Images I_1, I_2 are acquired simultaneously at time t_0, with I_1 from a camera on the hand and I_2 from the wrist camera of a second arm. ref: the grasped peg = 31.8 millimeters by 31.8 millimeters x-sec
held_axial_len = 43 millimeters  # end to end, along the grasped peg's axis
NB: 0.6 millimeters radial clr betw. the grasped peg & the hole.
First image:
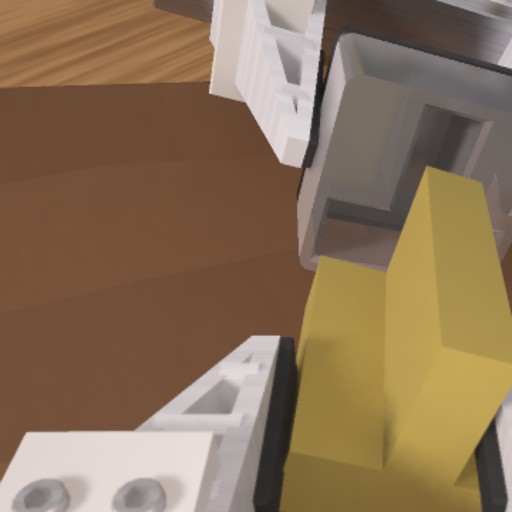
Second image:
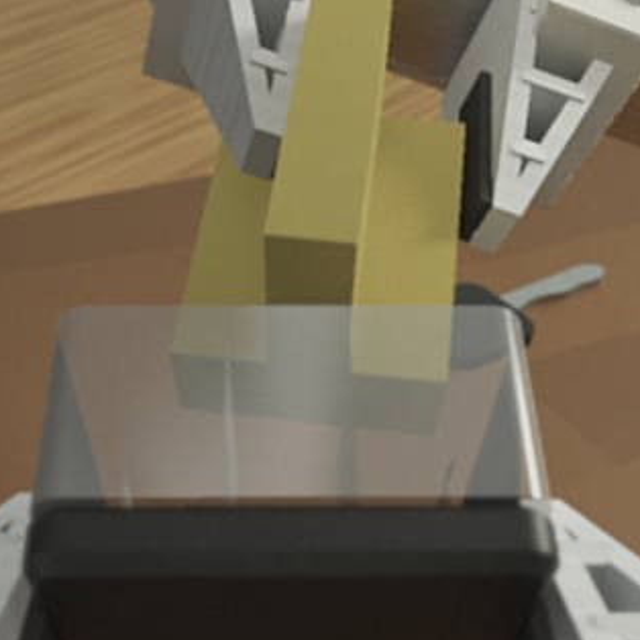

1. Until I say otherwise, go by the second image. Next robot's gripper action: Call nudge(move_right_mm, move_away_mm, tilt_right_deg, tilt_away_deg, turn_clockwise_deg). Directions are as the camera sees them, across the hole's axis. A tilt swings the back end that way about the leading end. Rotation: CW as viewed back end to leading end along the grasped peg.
nudge(-2.5, -2.5, -8, 2, -1)
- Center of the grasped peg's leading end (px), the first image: (420, 257)
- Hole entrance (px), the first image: (425, 201)
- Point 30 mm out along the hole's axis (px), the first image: (457, 310)
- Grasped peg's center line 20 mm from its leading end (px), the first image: (424, 333)
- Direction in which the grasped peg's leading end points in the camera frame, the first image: [0.00, -0.62, 0.78]
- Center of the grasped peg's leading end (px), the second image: (307, 342)
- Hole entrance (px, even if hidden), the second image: (286, 440)
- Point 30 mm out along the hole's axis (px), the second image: (283, 224)
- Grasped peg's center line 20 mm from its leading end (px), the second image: (328, 209)
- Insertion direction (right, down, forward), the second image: [0.01, 0.86, -0.51]
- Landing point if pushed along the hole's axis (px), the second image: (311, 453)
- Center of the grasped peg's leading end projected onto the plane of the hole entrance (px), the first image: (408, 210)

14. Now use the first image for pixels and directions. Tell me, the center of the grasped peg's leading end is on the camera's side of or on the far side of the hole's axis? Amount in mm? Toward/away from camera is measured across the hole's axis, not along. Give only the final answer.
1 mm to the far side

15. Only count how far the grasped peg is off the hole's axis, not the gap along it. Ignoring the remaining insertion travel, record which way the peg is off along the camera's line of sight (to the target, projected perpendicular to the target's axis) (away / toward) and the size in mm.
Away, 1 mm
